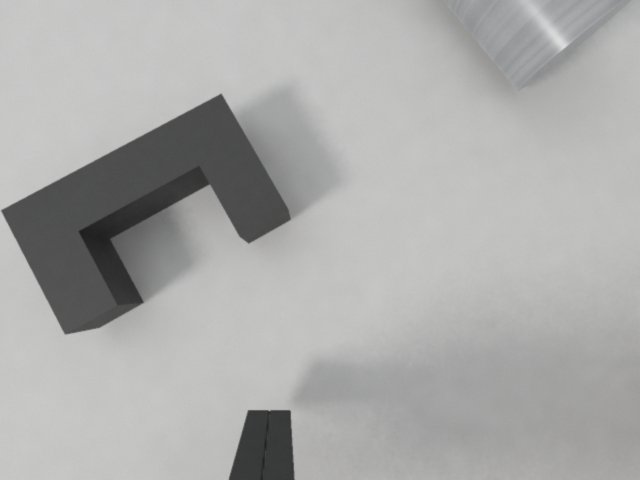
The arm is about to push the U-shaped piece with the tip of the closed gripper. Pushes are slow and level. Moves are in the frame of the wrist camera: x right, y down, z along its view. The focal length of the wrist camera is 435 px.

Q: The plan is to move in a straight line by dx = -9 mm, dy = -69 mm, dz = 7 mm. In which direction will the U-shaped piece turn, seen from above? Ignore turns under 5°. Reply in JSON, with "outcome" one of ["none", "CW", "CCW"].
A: {"outcome": "CCW"}
